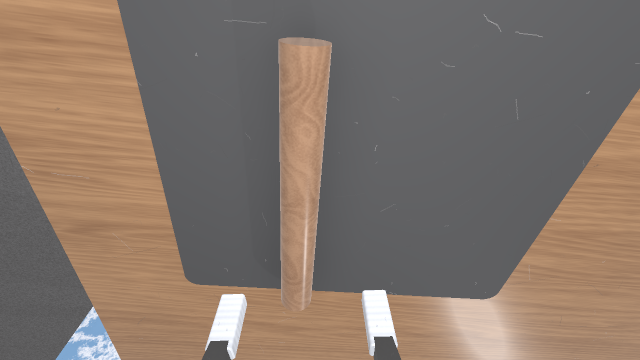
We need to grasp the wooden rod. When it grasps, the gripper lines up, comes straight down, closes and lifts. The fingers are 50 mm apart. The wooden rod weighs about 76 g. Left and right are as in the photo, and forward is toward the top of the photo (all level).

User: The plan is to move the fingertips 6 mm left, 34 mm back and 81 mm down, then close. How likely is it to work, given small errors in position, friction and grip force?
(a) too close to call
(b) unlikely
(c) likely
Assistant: a

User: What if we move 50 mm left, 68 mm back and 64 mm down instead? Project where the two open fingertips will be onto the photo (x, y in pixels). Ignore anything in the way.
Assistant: [209, 278] and [276, 276]

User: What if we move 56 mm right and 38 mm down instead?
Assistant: [363, 235] and [455, 232]

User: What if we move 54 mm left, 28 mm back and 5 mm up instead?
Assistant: [136, 345] and [242, 343]

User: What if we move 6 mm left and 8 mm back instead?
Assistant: [235, 310] and [346, 307]

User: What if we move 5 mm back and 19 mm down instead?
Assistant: [255, 270] and [356, 267]

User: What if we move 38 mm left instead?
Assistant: [158, 299] and [273, 296]

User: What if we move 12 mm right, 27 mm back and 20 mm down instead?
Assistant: [282, 295] and [375, 292]
